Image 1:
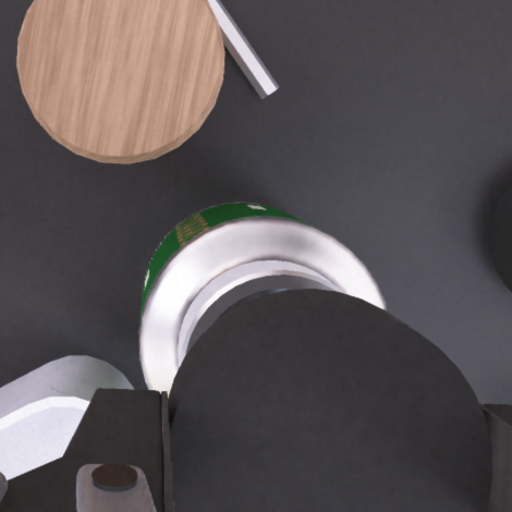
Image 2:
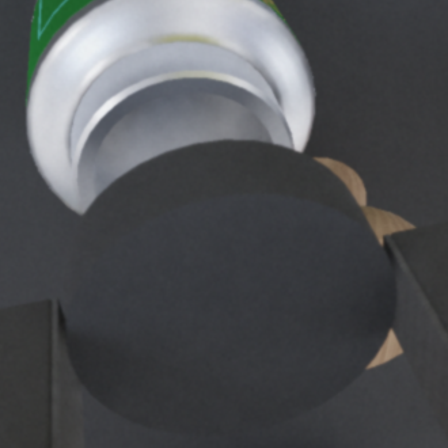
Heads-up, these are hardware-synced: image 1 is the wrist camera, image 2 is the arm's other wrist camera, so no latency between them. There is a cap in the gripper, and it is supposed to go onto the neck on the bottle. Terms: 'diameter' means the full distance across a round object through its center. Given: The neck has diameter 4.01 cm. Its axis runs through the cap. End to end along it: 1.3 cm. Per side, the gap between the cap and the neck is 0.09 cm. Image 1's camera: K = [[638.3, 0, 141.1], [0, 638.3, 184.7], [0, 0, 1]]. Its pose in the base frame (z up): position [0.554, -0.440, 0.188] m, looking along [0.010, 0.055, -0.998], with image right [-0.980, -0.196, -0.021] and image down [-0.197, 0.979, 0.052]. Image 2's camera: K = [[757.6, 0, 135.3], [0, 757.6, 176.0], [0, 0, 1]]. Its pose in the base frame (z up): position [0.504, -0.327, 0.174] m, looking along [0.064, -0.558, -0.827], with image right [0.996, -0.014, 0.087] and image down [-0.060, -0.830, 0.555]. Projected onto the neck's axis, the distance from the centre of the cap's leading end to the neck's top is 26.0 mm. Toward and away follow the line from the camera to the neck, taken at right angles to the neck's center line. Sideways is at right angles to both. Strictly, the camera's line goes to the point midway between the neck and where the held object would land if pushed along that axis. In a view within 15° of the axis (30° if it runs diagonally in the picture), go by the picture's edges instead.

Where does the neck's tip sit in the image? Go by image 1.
(280, 370)
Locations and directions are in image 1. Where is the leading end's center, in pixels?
(306, 429)
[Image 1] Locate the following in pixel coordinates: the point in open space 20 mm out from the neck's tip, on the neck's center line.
(304, 411)
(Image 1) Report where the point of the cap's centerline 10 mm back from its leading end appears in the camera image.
(323, 458)
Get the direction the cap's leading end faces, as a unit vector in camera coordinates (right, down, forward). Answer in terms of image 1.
[0.02, -0.04, 1.00]
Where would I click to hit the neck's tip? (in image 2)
(185, 174)
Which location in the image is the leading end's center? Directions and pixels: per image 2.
(216, 267)
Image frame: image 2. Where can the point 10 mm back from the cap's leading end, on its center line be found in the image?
(228, 314)
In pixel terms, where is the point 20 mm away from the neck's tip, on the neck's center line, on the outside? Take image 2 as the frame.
(203, 245)
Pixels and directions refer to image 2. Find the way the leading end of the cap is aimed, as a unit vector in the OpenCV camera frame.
[-0.09, -0.56, 0.82]
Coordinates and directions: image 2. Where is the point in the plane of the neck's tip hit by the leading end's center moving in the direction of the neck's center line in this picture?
(190, 171)
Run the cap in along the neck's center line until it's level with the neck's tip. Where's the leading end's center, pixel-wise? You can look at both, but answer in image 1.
(275, 372)
